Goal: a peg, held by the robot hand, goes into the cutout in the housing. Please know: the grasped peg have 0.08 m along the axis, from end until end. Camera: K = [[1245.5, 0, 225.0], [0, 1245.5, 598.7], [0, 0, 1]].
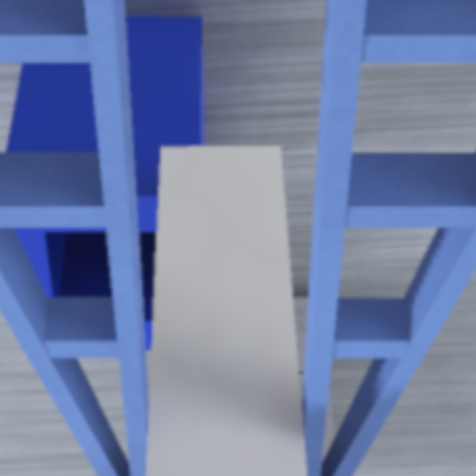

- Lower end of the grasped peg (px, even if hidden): (220, 198)
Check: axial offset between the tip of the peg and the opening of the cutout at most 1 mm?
Yes
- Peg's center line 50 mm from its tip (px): (224, 428)
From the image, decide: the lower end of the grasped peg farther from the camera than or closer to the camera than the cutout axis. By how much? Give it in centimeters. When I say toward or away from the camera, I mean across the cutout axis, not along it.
Closer, 1.60 cm
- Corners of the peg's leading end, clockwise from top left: (165, 148), (275, 148), (272, 244), (169, 245)
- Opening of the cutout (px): (105, 277)
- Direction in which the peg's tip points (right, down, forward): [-0.01, -0.74, 0.67]
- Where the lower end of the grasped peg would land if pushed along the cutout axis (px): (220, 194)
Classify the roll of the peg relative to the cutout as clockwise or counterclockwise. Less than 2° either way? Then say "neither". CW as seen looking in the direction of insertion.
neither
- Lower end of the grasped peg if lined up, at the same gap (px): (104, 281)
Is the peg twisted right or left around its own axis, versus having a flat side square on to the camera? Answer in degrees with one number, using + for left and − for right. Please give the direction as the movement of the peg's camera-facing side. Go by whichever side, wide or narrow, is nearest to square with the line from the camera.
-0.7
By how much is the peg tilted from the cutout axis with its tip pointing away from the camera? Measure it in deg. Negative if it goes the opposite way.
4.4
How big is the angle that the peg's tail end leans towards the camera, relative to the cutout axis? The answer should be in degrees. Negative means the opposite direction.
4.4
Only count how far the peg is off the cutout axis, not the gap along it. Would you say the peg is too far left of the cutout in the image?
No
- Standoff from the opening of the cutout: 0.08 cm
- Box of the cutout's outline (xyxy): [44, 231, 161, 321]
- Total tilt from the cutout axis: 4.4°
